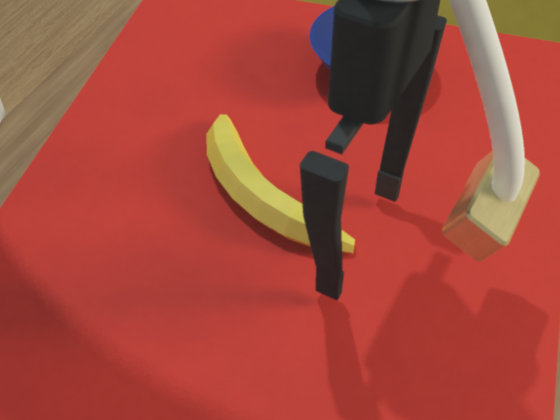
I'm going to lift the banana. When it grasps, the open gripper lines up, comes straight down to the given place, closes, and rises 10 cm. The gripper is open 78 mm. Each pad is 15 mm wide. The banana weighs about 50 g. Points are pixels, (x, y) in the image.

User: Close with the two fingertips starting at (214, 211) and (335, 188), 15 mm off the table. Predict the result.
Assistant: It slips out of the fingers as they lift.
